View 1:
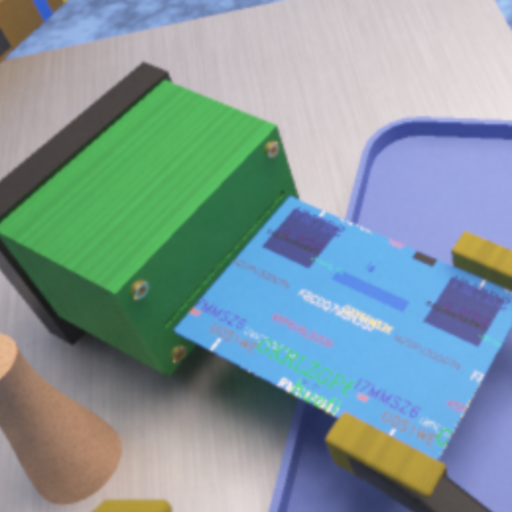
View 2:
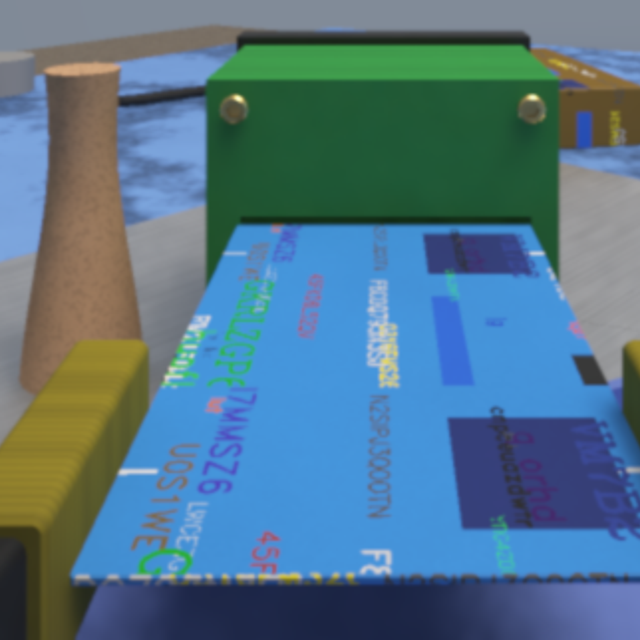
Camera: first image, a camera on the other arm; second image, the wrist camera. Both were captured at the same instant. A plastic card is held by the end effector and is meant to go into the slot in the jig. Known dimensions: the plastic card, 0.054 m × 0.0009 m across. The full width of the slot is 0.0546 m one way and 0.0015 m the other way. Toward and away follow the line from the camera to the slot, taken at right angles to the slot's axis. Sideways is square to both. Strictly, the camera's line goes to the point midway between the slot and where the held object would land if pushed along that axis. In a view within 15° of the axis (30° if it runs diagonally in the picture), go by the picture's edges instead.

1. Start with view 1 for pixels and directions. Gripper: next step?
It's lined up and straight, so guide it straight in.
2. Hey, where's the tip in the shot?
[235, 259]
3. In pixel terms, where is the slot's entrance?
[228, 254]
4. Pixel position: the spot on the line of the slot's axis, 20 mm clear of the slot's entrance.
[280, 279]
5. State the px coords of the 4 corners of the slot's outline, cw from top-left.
[281, 192], [282, 195], [167, 325], [165, 322]
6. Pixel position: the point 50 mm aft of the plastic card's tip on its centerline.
[373, 324]
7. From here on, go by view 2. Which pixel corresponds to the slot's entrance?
[385, 221]
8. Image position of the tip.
[383, 227]
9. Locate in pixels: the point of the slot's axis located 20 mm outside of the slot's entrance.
[385, 263]
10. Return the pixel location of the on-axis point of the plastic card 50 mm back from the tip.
[384, 365]
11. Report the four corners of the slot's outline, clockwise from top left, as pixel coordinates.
[244, 217], [525, 217], [525, 225], [244, 225]
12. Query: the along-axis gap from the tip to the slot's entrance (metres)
0.003 m
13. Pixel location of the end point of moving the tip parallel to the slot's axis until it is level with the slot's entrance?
[383, 221]
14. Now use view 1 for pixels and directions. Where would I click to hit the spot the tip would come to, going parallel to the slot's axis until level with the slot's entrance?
[227, 255]
